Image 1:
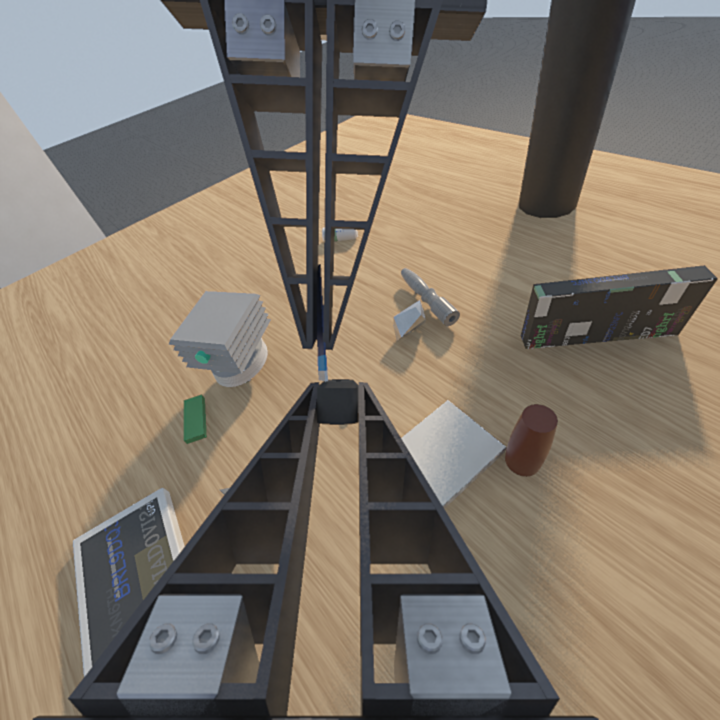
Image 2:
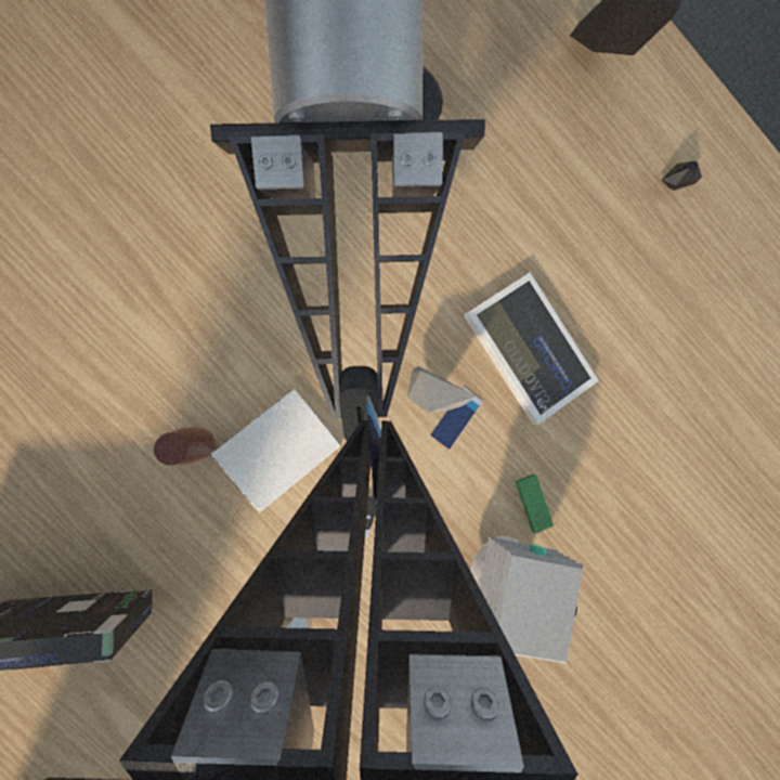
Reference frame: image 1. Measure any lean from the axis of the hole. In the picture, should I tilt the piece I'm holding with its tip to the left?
Yes
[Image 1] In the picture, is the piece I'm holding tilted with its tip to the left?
No
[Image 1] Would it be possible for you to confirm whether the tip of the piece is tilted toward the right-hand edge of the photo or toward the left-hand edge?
It is tilted toward the right-hand edge.
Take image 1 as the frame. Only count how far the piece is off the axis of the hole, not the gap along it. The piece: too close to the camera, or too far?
Too close
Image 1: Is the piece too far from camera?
No
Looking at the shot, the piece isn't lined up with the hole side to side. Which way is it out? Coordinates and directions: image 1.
Left
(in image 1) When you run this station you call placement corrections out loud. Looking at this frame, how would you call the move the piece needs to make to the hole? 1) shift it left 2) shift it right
2
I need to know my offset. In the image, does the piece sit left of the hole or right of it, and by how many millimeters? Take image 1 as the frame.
Left of it, 6 mm
